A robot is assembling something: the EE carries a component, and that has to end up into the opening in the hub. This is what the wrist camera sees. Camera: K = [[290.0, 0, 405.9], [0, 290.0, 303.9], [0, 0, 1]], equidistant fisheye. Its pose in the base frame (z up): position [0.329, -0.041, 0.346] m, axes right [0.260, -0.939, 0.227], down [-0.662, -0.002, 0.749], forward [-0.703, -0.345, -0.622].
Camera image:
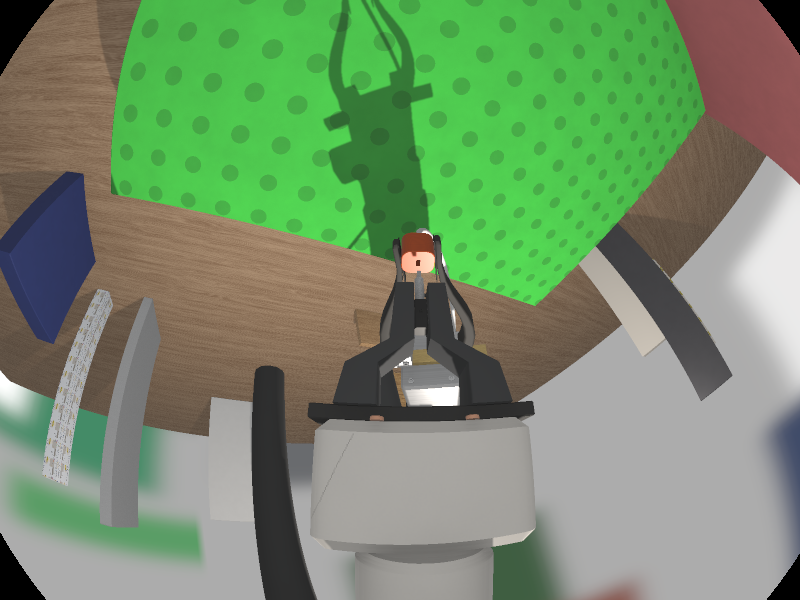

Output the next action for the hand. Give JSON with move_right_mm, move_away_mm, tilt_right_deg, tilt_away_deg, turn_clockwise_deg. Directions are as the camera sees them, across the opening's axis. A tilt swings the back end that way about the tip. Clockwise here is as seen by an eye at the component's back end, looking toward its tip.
{"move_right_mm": 0.0, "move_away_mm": 0.0, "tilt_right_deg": 0, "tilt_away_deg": 0, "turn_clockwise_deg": 0}

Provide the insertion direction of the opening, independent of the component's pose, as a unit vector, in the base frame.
[0.06, -0.21, -0.97]

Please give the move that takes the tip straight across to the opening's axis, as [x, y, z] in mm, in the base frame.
[0.0, 0.0, 0.0]

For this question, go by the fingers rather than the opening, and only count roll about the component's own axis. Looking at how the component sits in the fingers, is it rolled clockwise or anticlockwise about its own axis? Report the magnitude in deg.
Unclear from this view: somewhere between 10 degrees clockwise and 31 degrees anticlockwise. A closer look or another angle would help.

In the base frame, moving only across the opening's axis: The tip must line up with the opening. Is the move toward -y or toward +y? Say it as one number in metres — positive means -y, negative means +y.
0.0000

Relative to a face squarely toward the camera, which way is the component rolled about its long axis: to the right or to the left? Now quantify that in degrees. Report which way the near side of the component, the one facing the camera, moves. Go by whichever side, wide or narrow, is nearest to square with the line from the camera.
Can't tell exactly from this view: somewhere between 14 degrees left and 27 degrees right. A closer look or another angle would help.

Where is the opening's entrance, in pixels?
[418, 263]

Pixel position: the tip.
[418, 273]

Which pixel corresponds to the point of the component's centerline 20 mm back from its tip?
[420, 303]

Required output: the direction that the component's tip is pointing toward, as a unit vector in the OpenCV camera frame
[0.00, -0.77, 0.64]

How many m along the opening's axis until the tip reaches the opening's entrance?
0.0078 m

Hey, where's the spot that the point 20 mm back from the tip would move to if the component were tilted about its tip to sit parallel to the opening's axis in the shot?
[420, 303]

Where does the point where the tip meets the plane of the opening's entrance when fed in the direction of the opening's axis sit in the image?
[418, 263]
